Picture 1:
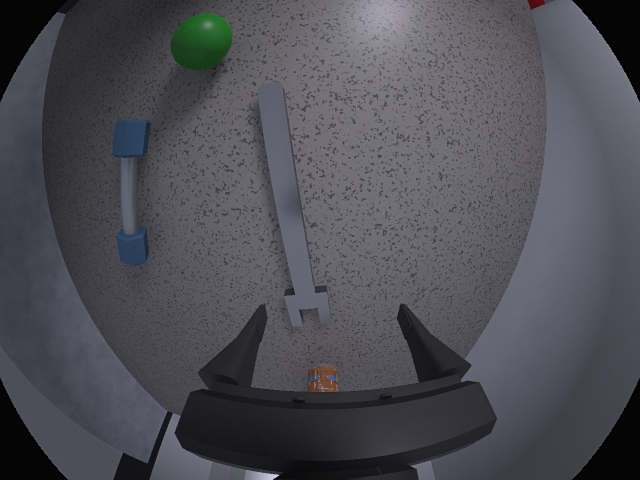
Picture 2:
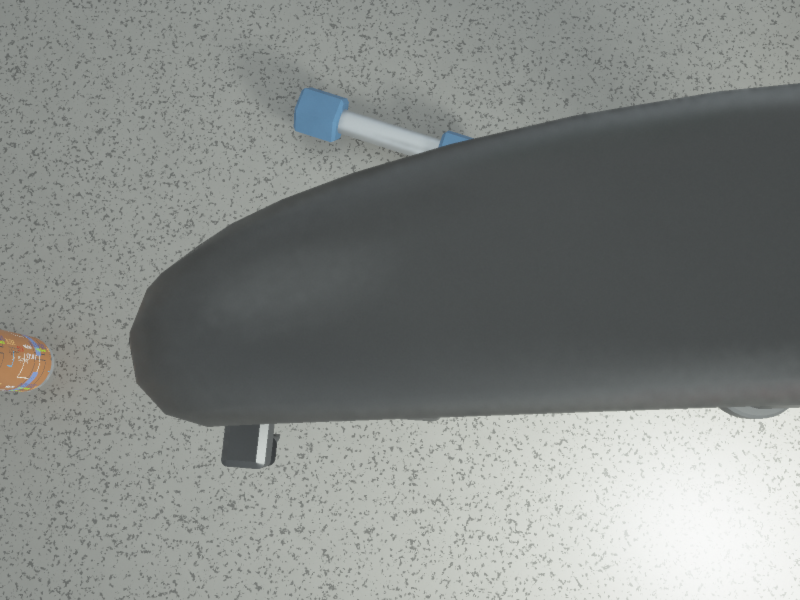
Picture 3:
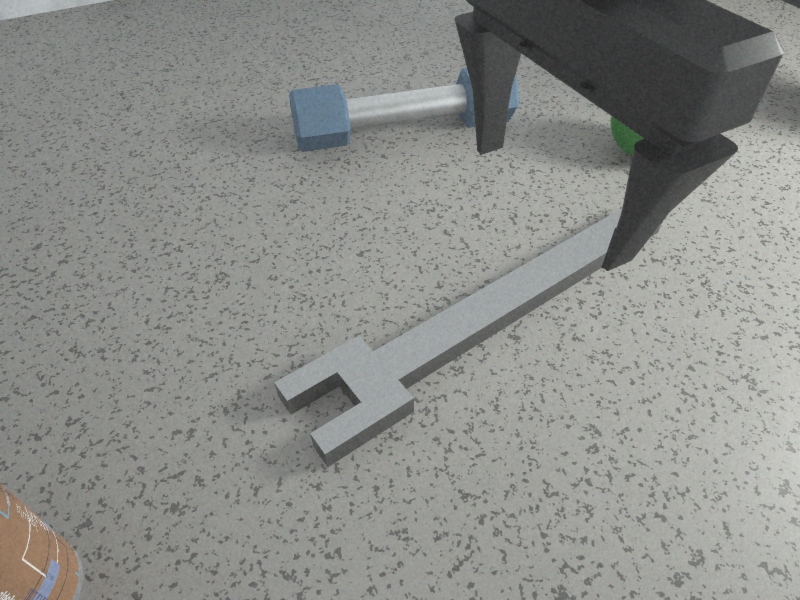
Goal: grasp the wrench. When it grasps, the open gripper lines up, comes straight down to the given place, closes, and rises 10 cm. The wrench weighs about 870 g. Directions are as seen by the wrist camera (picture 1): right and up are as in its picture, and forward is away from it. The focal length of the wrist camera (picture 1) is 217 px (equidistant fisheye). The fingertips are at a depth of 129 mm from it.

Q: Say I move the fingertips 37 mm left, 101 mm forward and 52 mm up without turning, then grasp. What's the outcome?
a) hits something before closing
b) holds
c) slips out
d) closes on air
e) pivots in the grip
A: b
